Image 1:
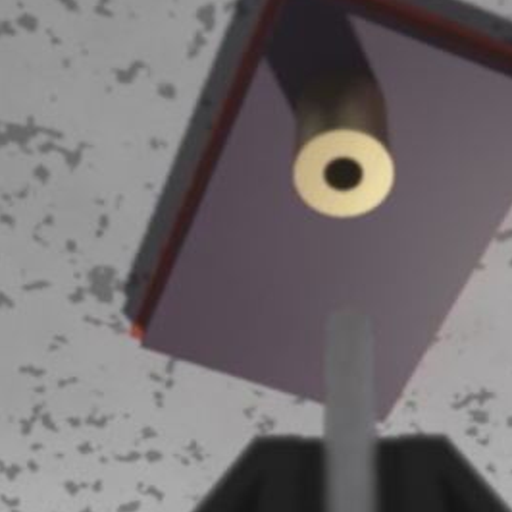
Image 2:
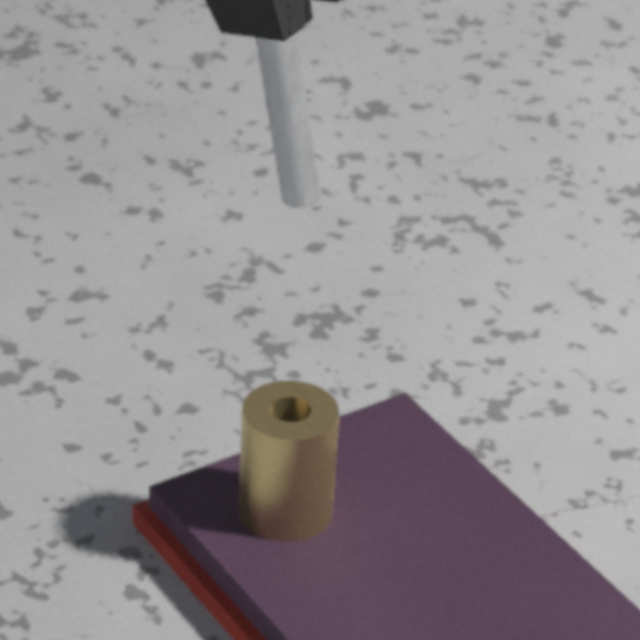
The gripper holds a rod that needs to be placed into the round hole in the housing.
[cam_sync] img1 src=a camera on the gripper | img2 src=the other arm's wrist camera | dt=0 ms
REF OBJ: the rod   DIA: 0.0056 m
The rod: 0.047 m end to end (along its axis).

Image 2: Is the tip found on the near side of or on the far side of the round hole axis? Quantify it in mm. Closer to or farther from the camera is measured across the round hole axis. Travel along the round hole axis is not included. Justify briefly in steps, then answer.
Image 2: tip at (301, 199), round hole at (290, 409)
Image 1: tip at (348, 327), round hole at (343, 174)
Let g be the gap along the axis, d the offset away from image 2's camera, and s the offset to the right in image 2
s ≈ 0.1 mm
In image 2 it looks 29.0 mm out along the axis: 0.79 g + 0.61 d = 29.0
In image 1 it looks 0.1 mm across the axis (right is positive): 0.86 d + 0.51 s = 0.1
Solving: g = 36.7 mm, d = 0.1 mm
So: 0.1 mm to the far side
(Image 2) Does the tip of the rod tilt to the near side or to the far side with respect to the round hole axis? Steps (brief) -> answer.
If it were straight, the rod would be seen about 58° from end-on
It's seen about 64° from end-on
Its back end leans 64 - 58 = 6° to the far side, so its tip points to the near side
So: near side
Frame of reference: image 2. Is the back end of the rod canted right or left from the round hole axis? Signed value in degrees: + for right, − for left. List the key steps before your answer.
Tip at (301, 199)
20 mm back along its center line: (280, 65)
If it were straight, that would be at (308, 71)
The difference has a component of 28.0 px left
At about 7.54 px/mm, that's 28.0 / 7.54 = 3.7 mm
Its back end leans asin(3.7 / 20) = 11° that way, so its tip points right
So: -11
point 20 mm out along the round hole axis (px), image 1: (345, 250)
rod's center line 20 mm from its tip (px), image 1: (349, 406)
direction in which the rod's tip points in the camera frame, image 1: [0.00, -0.40, 0.92]
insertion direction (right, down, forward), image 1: [-0.01, -0.58, 0.81]
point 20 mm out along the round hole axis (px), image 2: (296, 298)
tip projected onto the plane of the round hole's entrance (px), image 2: (291, 409)
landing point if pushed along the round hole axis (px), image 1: (344, 174)
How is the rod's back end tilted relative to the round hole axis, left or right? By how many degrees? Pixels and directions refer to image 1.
0°
